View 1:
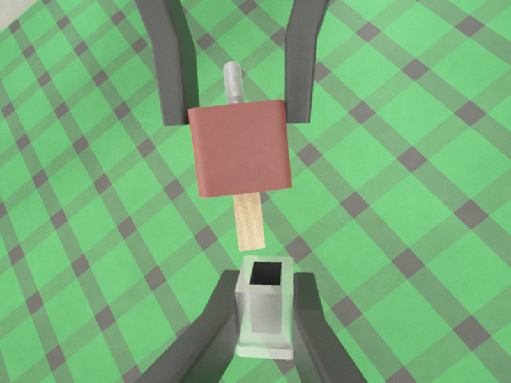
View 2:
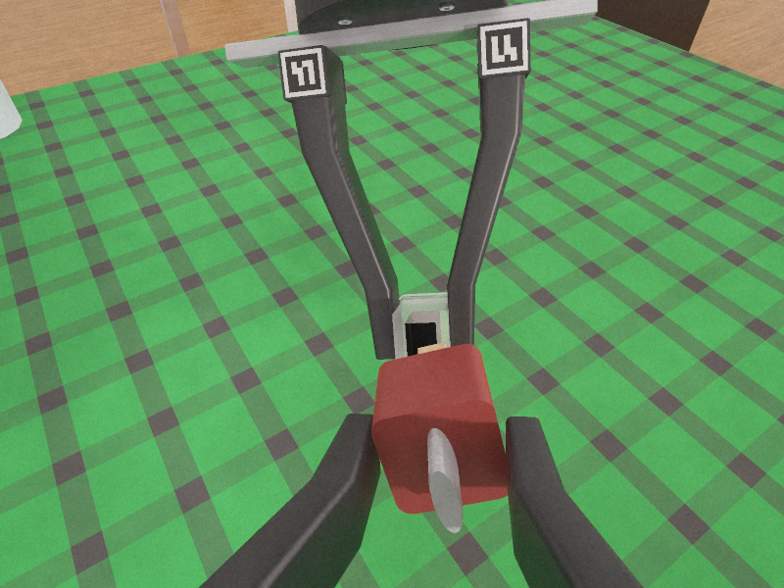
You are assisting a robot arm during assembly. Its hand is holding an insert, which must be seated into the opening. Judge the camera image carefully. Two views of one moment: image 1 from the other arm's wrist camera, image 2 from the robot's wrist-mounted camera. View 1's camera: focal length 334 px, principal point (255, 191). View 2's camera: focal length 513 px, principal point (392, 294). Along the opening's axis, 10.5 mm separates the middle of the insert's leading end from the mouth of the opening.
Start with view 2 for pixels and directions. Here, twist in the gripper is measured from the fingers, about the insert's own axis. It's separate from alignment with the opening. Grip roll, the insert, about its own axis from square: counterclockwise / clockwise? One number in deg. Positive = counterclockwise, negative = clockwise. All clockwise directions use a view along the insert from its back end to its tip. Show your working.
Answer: Across its tip, its midline runs from (423, 363) to (448, 358)
Square in the fingers, that would run from (422, 361) to (448, 360)
So it's rolled about 11° counterclockwise
So: 11

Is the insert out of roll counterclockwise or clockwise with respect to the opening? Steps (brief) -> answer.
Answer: Across its tip, its midline runs from (423, 363) to (448, 358)
Matched to the opening, that would run from (422, 361) to (448, 360)
So it's rolled about 10° counterclockwise
So: counterclockwise

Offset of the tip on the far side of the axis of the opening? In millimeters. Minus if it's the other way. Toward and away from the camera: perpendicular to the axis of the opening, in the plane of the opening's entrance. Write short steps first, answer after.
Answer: View 2: tip at (435, 360), opening at (421, 343)
View 1: tip at (251, 244), opening at (266, 272)
Let g be the gap along the axis, d the offset away from view 2's camera, and s the offset to the right in view 2
s ≈ 7.0 mm
In view 2 it looks 4.3 mm out along the axis: 0.29 g + 0.96 d - 0.06 s = 4.3
In view 1 it looks 11.2 mm out along the axis: 0.83 g + 0.51 d + 0.23 s = 11.2
Solving: g = 10.5 mm, d = 1.8 mm
So: 1.8

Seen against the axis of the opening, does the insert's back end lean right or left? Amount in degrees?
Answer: 9° right

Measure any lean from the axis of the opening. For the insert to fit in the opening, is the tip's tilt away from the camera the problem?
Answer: No

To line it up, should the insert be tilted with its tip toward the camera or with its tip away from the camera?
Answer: Tilt it 10° with its tip away from the camera.

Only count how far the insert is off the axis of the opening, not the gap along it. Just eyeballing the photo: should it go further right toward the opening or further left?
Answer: It should go further left.

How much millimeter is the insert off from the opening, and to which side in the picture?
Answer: 7.0 mm to the right
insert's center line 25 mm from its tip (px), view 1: (244, 183)
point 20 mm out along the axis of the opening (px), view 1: (265, 228)
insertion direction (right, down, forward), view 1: [0.03, 0.94, 0.35]
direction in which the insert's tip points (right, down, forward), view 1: [0.11, 0.99, 0.12]
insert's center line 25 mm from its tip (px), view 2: (438, 399)
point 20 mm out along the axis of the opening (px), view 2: (415, 358)
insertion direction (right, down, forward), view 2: [0.16, -0.18, 0.97]
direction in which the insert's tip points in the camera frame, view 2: [0.04, -0.39, 0.92]
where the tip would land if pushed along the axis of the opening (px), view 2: (437, 352)
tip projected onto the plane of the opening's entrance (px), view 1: (252, 266)
